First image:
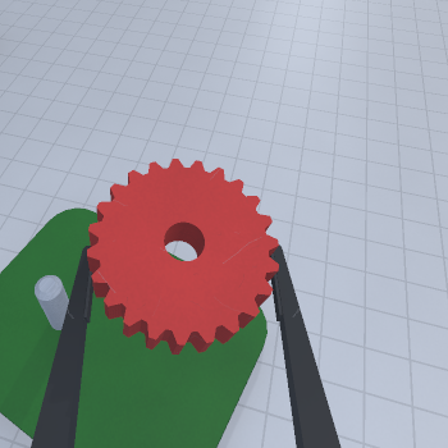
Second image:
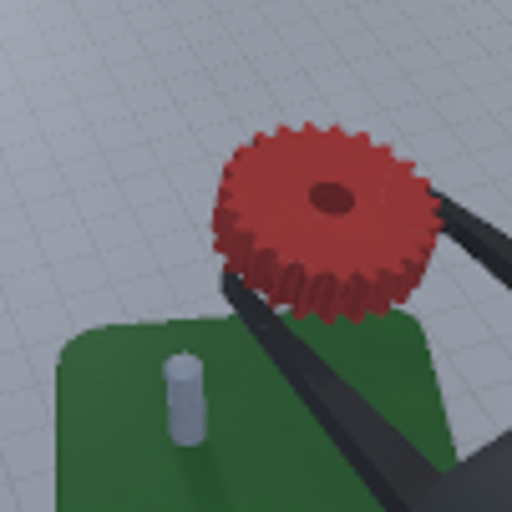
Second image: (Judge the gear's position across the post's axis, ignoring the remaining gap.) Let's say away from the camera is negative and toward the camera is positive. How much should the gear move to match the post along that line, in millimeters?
+24.1 mm

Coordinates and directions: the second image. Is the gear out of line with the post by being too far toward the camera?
No

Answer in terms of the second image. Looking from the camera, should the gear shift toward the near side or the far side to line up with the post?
Near side

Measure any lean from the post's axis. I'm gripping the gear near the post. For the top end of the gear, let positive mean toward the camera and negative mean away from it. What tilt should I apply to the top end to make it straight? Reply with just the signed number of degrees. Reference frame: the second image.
-4

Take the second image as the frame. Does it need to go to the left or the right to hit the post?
left

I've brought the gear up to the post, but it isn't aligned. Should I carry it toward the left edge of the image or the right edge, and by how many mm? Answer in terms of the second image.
The left edge, 30.3 mm

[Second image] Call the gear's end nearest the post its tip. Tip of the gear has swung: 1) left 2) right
1

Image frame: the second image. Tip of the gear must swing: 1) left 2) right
2
